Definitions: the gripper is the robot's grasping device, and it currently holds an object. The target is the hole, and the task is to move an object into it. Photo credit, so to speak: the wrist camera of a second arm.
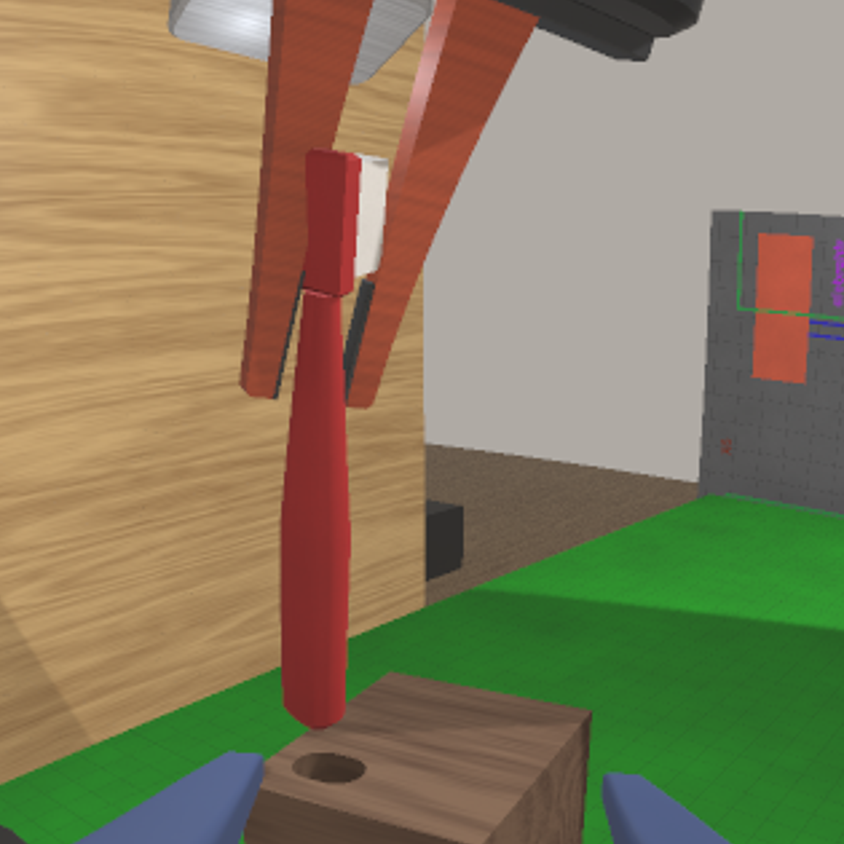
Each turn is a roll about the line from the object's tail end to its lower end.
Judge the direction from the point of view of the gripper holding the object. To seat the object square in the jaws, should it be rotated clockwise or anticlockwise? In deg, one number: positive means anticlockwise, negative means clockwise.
-32
